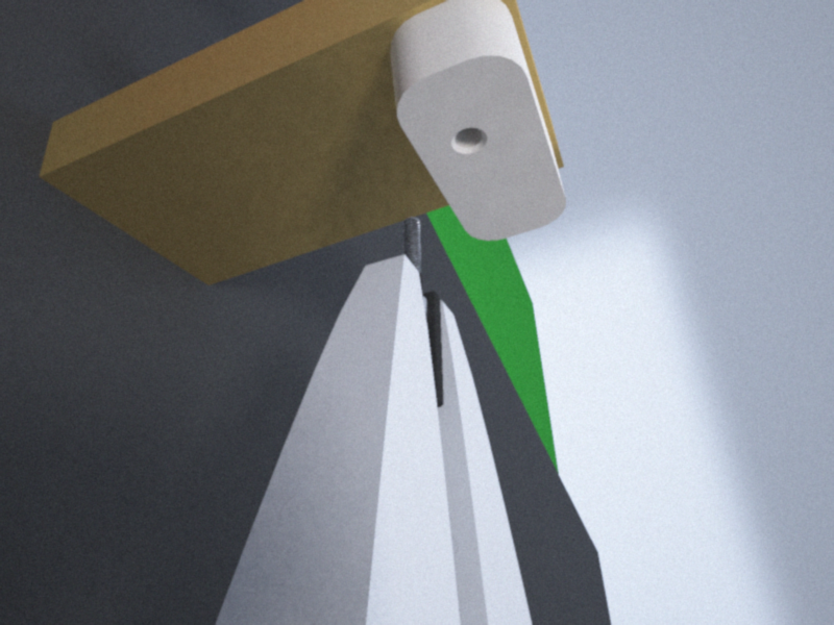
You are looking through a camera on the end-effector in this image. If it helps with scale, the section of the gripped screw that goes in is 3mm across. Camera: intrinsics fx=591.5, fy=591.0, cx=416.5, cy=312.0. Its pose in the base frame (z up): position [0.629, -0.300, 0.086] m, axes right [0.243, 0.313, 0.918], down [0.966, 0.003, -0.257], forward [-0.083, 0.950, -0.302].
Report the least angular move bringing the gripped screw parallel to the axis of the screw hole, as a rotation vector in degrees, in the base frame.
[-1, -3, 5]
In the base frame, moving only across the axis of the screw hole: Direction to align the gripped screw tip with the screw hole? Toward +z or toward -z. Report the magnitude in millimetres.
+z, 14.3 mm
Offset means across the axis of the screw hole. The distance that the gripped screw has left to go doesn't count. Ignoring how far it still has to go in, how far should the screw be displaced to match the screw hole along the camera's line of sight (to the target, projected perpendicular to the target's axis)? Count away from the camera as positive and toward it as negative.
-14.3 mm
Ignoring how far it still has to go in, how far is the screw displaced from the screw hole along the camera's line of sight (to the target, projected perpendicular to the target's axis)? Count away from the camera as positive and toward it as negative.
+14.3 mm
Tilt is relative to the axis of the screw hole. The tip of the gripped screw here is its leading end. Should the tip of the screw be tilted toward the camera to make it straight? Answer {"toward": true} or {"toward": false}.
{"toward": true}
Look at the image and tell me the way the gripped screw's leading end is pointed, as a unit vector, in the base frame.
[-0.87, 0.48, 0.06]
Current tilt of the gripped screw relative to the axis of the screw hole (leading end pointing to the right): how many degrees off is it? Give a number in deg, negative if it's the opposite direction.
4
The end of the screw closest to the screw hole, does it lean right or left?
It leans right.
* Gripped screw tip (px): (411, 222)
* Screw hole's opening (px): (469, 141)
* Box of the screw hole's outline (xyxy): [455, 130, 482, 150]
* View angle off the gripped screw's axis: 50 deg
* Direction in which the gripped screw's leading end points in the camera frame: [-0.01, -0.86, 0.51]
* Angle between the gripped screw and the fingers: 0 deg
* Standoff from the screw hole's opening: 2.5 mm
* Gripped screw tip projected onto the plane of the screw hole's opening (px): (410, 210)
